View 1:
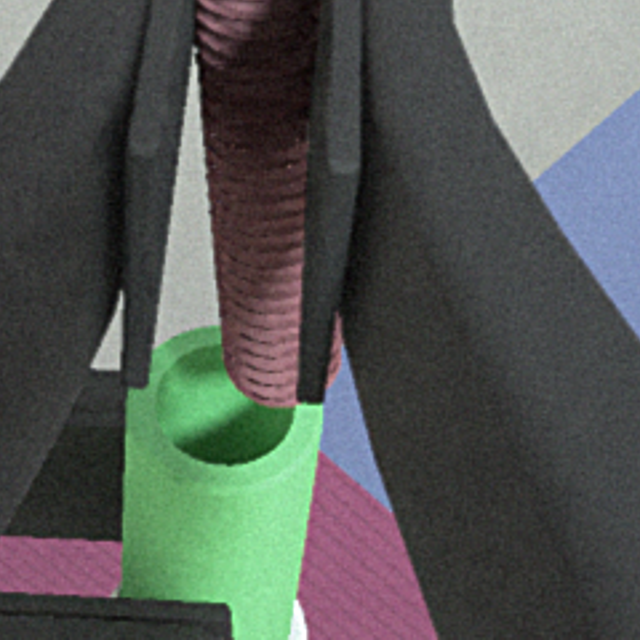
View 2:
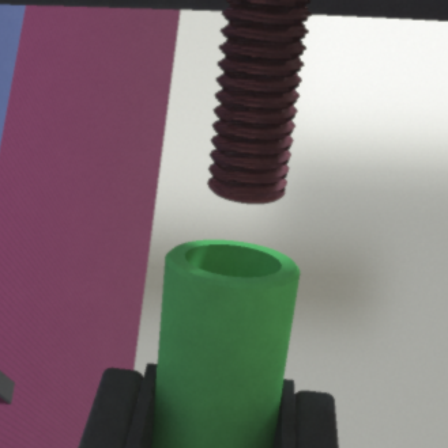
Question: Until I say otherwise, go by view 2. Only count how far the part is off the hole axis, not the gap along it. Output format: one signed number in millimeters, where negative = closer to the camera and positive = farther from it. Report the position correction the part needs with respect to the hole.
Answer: -3.5
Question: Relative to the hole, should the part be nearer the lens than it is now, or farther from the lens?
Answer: Nearer
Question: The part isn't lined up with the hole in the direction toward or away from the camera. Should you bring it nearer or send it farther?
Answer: Nearer
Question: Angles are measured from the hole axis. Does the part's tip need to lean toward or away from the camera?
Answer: It needs to lean toward the camera.
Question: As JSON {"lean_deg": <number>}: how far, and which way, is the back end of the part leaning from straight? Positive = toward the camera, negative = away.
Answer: {"lean_deg": 7}
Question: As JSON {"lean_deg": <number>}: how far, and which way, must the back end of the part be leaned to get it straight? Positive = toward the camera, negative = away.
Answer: {"lean_deg": -7}
